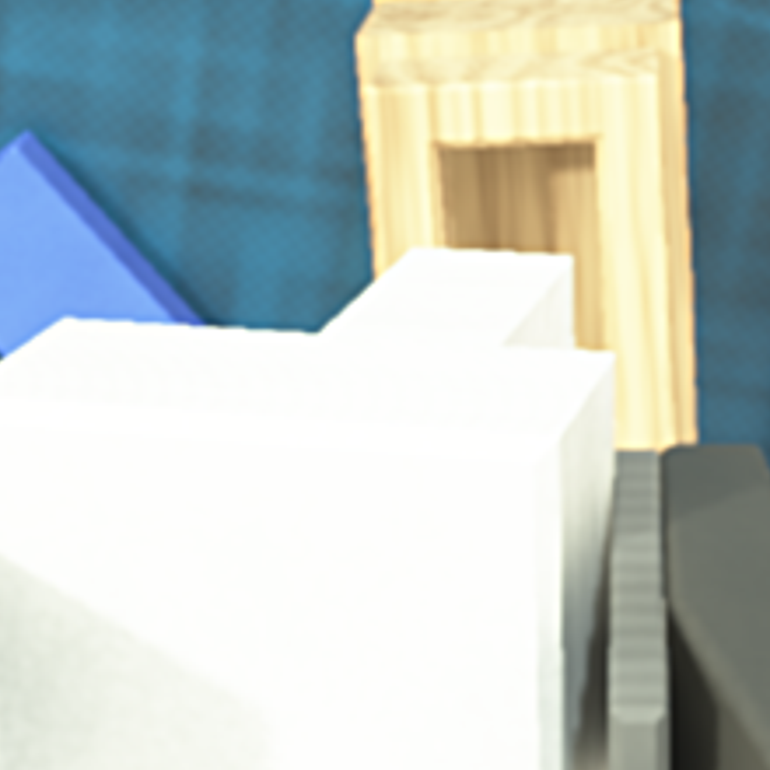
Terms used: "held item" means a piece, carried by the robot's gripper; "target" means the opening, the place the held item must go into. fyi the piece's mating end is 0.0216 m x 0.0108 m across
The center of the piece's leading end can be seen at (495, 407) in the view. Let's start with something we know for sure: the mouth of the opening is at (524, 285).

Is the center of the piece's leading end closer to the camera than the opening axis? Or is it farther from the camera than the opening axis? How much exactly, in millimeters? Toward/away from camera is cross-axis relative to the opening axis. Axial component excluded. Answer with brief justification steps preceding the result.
Leading end at (495, 407), opening at (524, 285)
Gap along the axis ≈ 37.7 mm
Pushed straight in, it lands at (520, 251)
Its miss has a component of 33.1 px closer to the camera
Scale that way ≈ 11.49 px/mm
Offset = 33.1 / 11.49 = 2.9 mm
Answer: Closer, 2.9 mm
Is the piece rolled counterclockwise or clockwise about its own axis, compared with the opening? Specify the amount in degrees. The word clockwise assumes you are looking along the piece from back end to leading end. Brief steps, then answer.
Across its leading end, its midline runs from (418, 402) to (573, 412)
Matched to the opening, that would run from (418, 405) to (573, 409)
So it's rolled about 3° clockwise
Answer: Clockwise, 3°
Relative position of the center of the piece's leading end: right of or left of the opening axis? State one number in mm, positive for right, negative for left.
-0.8
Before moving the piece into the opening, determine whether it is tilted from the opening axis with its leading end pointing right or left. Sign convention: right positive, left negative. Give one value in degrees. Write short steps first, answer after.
Leading end at (495, 407)
30 mm back along its center line: (356, 585)
If it were straight, that would be at (466, 594)
The difference has a component of 109.9 px left
At about 18.16 px/mm, that's 109.9 / 18.16 = 6.1 mm
Its back end leans asin(6.1 / 30) = 12° that way, so its leading end points right
Answer: 12
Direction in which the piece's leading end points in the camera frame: [0.19, -0.26, 0.95]
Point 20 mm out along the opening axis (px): (513, 363)
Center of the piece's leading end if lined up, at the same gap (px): (501, 448)
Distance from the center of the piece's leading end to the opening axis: 3.0 mm
